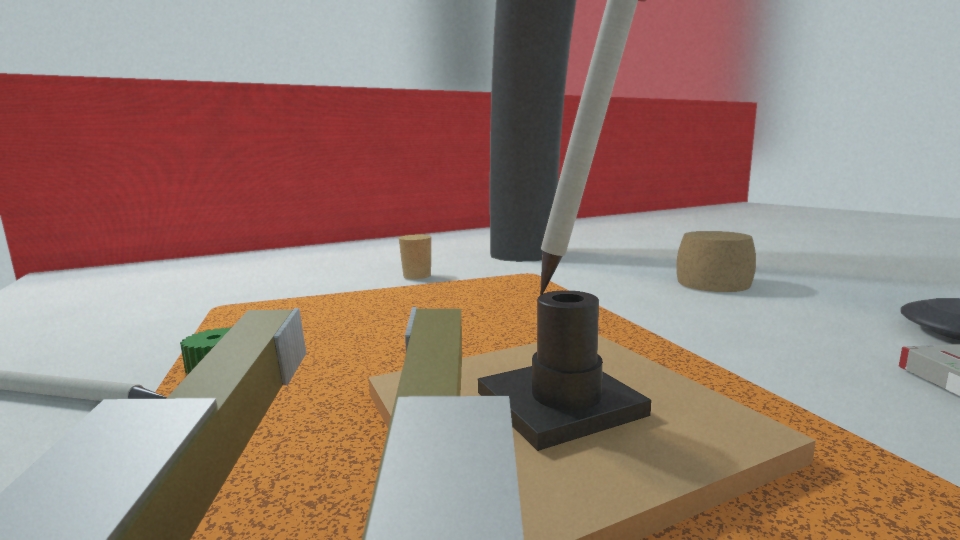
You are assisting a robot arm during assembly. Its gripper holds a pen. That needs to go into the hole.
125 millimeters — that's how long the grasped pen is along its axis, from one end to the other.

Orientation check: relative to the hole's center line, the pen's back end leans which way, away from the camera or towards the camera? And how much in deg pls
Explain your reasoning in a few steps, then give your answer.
If it were straight, the pen would be seen about 74° from end-on
It's seen about 72° from end-on
Its back end leans 74 - 72 = 2° towards the camera, so its leading end points away from the camera
Answer: Towards, 2°

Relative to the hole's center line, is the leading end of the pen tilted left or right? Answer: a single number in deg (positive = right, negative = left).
-14

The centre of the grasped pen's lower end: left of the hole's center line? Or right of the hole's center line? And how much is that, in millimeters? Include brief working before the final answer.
Leading end at (541, 294), hole at (567, 298)
Gap along the axis ≈ 1.9 mm
Pushed straight in, it lands at (541, 299)
Its miss has a component of 26.6 px left
Scale that way ≈ 2.67 px/mm
Offset = 26.6 / 2.67 = 10.0 mm
Answer: Left, 10.0 mm

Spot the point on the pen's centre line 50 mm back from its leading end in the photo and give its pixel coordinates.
(577, 162)

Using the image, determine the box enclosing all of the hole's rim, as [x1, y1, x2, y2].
[552, 293, 584, 302]

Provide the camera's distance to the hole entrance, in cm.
19.1 cm

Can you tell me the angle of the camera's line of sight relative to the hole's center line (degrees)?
74°

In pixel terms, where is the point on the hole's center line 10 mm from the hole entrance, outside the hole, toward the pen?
(568, 272)

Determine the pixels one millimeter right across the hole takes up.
2.7

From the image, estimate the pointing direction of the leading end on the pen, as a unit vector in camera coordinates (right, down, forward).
[-0.22, 0.93, 0.30]

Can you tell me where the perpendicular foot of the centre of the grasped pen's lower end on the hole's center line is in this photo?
(568, 293)

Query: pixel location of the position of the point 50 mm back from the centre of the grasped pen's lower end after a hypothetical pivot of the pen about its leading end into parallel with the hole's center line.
(541, 158)
